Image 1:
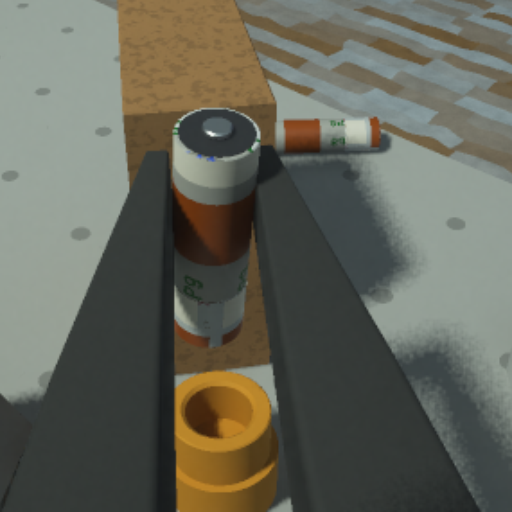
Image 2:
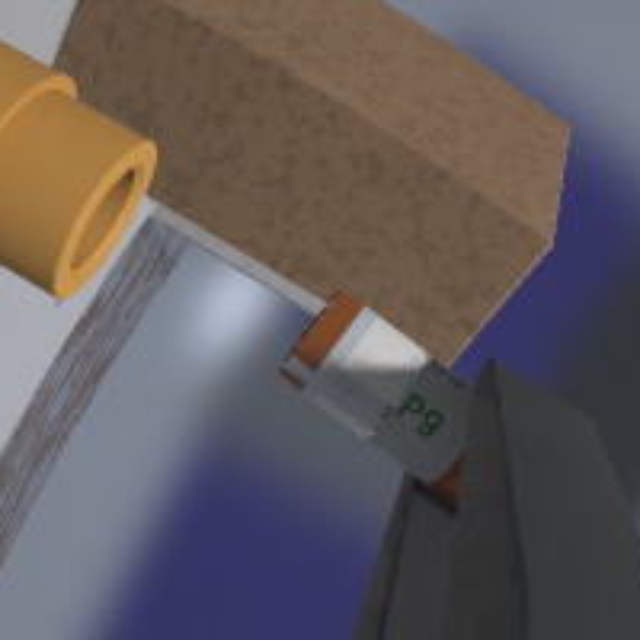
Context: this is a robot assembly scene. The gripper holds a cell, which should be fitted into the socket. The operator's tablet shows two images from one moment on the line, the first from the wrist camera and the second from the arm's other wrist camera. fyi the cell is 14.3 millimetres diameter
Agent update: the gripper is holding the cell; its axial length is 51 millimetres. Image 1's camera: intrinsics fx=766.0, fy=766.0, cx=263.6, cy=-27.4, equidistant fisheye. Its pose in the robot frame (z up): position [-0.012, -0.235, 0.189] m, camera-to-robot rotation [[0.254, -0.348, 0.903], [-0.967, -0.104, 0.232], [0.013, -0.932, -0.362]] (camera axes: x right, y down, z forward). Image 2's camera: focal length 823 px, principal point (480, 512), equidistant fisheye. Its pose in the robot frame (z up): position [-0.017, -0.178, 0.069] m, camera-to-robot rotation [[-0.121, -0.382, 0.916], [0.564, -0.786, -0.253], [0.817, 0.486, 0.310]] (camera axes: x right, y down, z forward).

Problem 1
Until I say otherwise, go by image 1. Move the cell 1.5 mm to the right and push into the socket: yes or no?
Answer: No. Tilt the cell's tail end 3° to the left and 5° away from the viewer, pivoting on its tip. Then make that move, and slide it straight in.
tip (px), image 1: (207, 321)
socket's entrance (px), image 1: (218, 408)
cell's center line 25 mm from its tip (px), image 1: (211, 238)
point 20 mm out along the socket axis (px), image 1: (216, 355)
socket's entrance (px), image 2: (107, 222)
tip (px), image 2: (307, 330)
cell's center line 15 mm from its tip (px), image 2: (397, 396)
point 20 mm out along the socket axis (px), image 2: (231, 295)
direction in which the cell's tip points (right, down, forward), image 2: [-0.77, -0.57, -0.27]
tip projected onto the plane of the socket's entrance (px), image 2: (111, 212)
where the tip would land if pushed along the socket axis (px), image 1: (212, 409)

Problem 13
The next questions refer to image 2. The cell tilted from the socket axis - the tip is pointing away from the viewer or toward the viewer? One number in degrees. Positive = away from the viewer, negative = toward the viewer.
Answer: +2

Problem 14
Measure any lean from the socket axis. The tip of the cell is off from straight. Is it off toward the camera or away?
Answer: away
